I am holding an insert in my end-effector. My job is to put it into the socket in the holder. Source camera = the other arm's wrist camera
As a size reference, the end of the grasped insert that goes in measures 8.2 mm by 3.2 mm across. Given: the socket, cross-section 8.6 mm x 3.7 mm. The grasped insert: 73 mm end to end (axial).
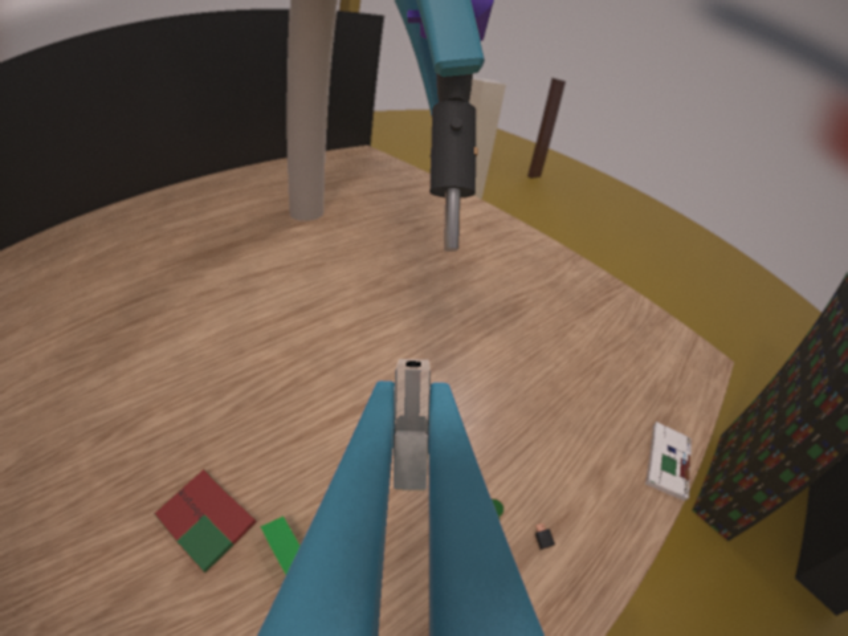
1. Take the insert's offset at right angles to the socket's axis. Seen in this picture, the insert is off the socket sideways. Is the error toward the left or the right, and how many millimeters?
Toward the right, 7.9 mm
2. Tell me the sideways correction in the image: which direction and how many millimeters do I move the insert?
Left, 7.9 mm
